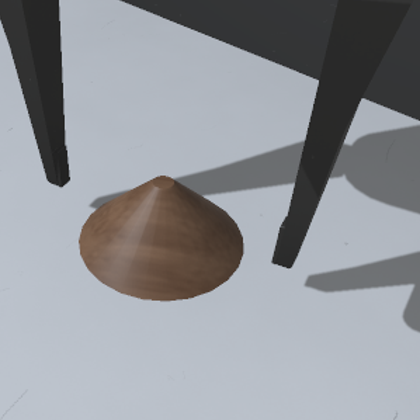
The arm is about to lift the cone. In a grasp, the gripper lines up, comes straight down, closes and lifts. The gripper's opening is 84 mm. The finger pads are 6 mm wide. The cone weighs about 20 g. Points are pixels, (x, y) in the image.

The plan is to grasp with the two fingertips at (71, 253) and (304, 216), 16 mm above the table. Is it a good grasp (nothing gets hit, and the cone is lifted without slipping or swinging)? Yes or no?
No
